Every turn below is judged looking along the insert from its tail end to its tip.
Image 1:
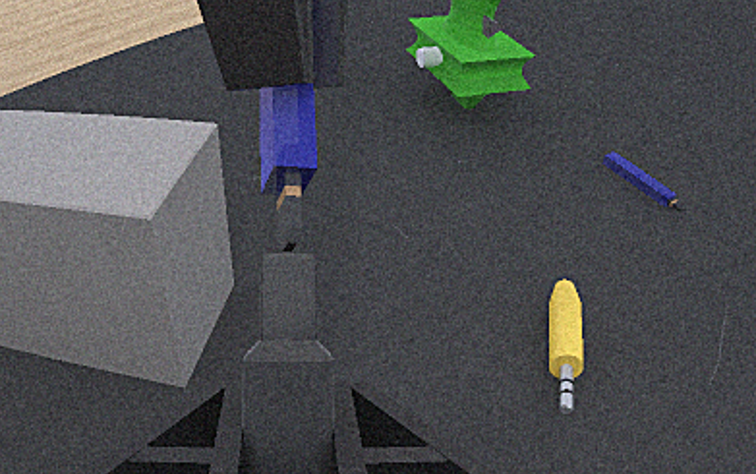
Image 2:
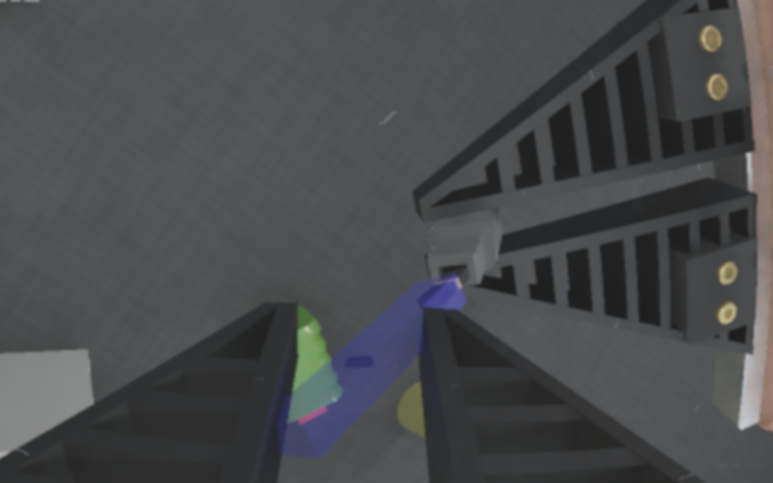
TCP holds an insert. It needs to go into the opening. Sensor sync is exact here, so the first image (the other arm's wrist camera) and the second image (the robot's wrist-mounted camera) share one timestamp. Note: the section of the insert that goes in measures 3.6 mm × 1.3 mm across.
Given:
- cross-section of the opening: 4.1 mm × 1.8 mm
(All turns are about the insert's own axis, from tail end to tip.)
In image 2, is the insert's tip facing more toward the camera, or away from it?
away
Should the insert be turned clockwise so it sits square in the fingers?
yes
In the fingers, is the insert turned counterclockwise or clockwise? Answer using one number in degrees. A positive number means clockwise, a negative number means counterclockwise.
-30
